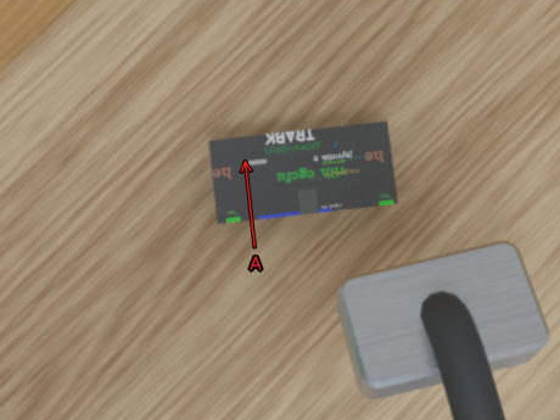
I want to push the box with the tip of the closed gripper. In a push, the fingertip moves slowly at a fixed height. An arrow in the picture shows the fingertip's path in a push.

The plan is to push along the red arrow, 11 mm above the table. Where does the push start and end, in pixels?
From [254, 247] to [245, 161]

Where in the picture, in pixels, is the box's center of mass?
[301, 173]

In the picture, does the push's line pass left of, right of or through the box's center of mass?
Left of it

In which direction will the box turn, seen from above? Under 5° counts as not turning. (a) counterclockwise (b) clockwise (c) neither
b
